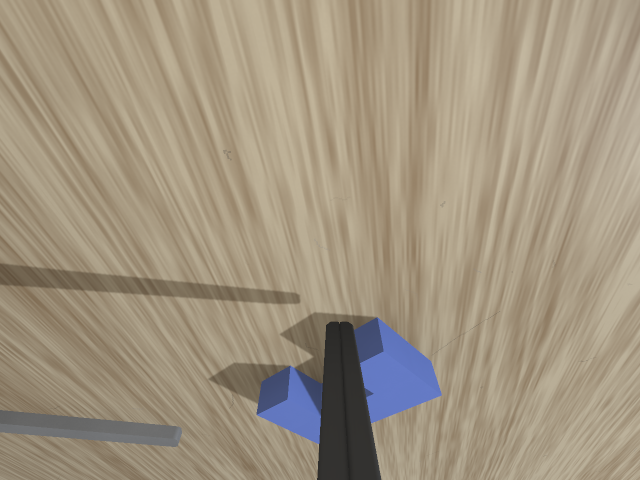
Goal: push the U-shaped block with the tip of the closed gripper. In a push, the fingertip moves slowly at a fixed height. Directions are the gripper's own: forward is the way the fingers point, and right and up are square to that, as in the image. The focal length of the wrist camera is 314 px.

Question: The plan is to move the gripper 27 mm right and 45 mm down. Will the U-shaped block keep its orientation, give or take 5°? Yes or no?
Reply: No
